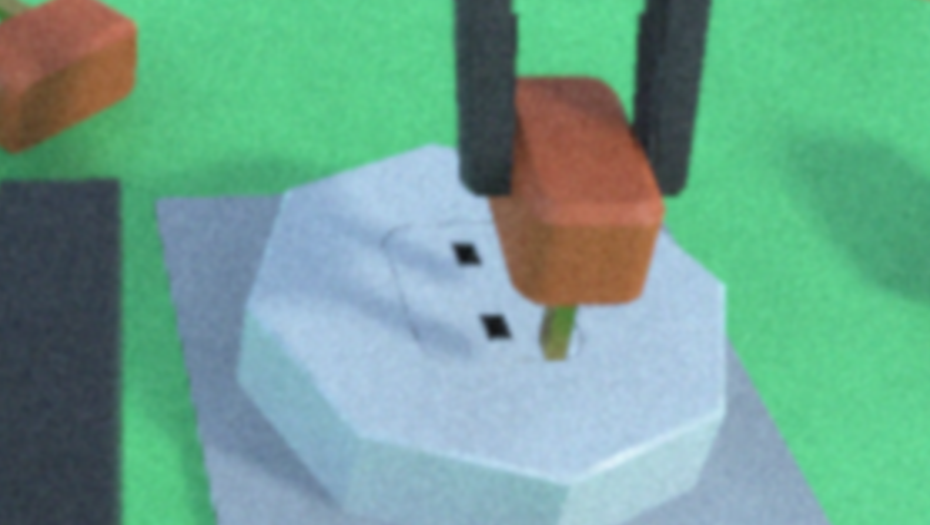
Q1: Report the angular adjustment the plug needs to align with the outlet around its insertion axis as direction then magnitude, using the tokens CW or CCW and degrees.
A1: CCW 6
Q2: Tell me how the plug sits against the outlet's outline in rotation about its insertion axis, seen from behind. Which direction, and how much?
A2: Clockwise, 6 degrees
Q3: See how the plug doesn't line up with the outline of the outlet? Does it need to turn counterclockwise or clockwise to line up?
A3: counterclockwise
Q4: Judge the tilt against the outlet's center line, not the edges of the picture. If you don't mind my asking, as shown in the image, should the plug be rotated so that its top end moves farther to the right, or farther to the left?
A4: Its top end should move 3° farther to the right.
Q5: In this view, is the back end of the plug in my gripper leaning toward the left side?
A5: Yes
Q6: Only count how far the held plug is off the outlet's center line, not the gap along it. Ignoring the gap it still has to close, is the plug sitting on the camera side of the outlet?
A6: Yes
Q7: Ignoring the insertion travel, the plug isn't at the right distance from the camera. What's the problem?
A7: It's too close to the camera.
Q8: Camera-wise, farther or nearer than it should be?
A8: Nearer
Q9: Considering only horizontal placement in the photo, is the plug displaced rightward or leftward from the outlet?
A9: It's displaced rightward.
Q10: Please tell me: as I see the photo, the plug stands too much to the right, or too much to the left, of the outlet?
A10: Too much to the right
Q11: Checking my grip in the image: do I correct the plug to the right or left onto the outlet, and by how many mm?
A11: Left, 12.2 mm
